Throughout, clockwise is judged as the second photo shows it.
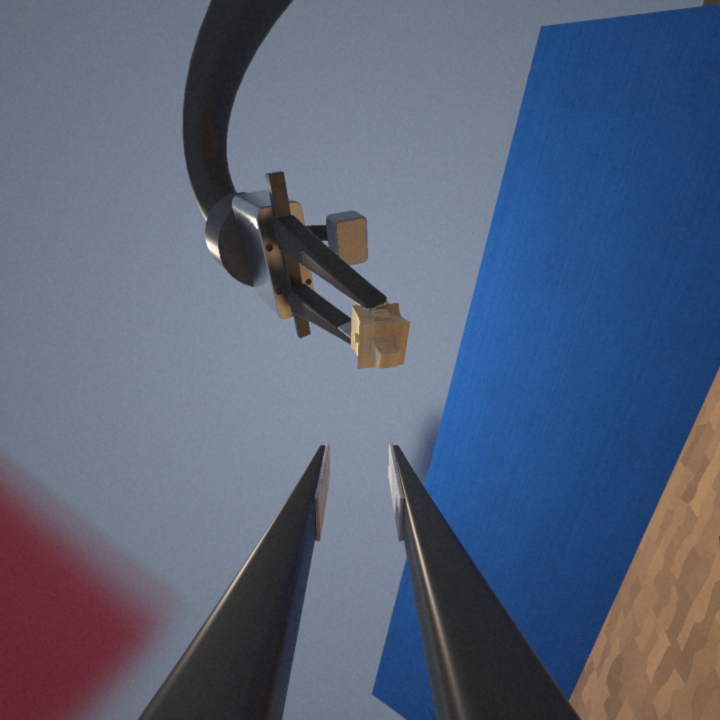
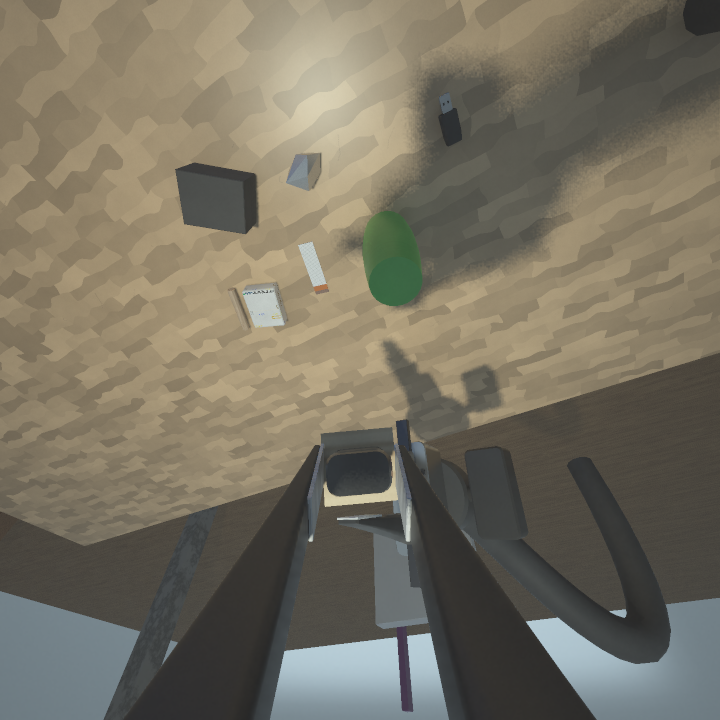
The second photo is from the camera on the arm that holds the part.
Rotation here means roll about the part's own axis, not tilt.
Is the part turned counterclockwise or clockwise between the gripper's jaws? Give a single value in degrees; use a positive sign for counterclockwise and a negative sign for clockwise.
5.0
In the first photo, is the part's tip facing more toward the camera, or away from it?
toward
